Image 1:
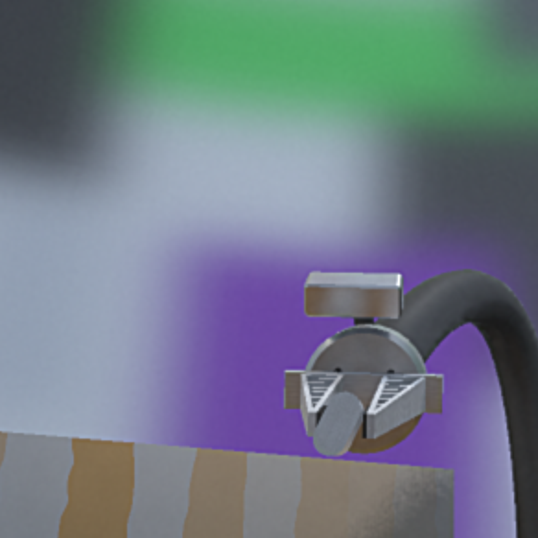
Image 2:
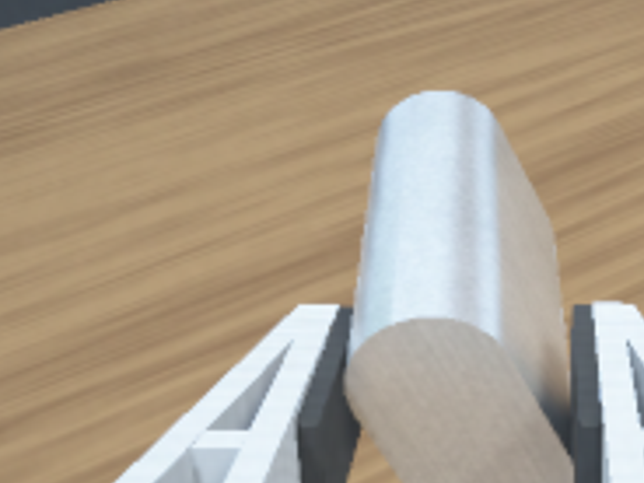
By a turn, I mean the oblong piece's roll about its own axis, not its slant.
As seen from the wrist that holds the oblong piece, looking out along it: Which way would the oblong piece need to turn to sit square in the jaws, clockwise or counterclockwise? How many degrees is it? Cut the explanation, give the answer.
clockwise, 24 degrees

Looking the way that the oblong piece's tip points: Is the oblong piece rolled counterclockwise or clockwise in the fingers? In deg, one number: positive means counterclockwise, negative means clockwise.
24

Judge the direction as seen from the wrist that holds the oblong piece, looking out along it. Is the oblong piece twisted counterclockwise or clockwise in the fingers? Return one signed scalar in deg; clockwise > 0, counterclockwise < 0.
-24

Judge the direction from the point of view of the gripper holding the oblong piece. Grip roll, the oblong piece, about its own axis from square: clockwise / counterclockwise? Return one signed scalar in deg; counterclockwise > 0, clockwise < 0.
24
